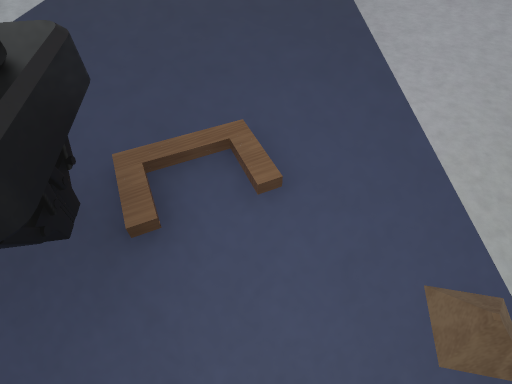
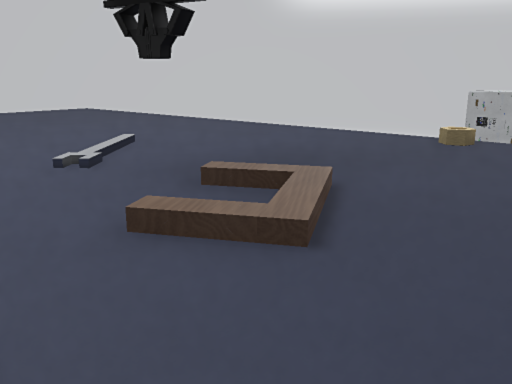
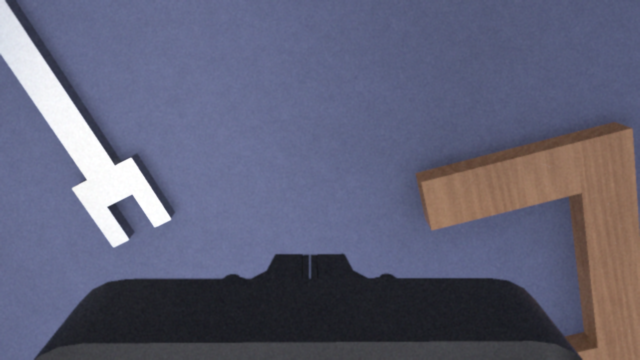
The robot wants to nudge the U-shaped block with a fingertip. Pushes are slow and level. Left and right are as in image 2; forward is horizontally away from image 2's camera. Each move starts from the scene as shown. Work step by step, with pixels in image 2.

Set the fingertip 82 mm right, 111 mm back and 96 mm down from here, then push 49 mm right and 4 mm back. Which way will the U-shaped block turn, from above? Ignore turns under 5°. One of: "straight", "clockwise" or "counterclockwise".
Center of mass: (264, 194)
Path: (244, 194) to (314, 195)
Looking along the push, its line passes 2 mm left of the center of mass.
That leaves almost no lever to turn it.
Answer: straight

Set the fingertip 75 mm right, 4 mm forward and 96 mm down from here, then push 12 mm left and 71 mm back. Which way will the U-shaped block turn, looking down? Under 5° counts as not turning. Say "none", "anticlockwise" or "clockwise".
Center of mass: (264, 194)
Path: (240, 164) to (223, 180)
Looking along the push, its line passes 39 mm right of the center of mass.
Pushing on the right turns it counterclockwise.
Answer: anticlockwise

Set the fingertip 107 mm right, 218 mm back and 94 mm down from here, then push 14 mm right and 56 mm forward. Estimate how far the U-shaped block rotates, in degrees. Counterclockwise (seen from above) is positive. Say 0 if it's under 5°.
Center of mass: (264, 194)
Path: (291, 245) to (307, 213)
Looking along the push, its line passes 35 mm right of the center of mass.
Pushing on the right turns it counterclockwise.
Answer: 8
